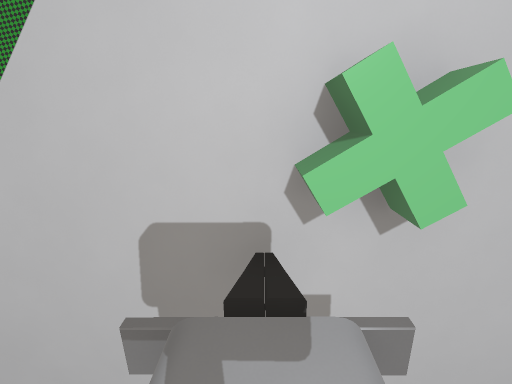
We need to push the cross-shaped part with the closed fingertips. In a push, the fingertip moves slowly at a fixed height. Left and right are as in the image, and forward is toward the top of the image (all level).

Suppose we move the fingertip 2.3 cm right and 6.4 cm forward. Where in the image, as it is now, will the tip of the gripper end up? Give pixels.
(310, 147)

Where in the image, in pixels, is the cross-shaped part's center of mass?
(391, 140)

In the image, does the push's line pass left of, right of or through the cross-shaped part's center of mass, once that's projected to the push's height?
Left of it

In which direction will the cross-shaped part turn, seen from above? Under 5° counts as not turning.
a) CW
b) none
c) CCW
a

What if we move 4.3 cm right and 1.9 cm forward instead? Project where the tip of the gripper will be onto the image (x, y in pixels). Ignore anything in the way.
(342, 228)

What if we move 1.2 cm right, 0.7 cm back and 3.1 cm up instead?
(289, 305)
